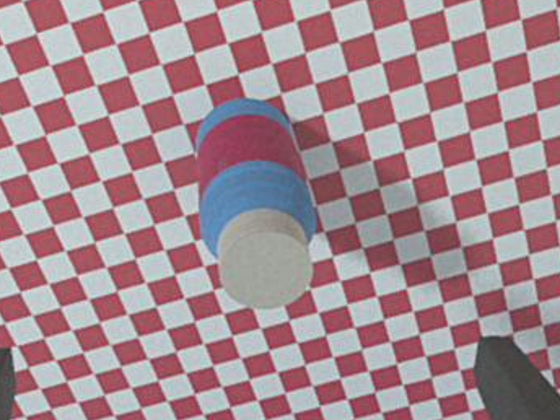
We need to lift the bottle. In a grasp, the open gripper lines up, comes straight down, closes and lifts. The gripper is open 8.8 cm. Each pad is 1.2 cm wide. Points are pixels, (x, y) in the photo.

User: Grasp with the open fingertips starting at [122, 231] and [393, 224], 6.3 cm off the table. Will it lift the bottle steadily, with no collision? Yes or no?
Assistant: Yes
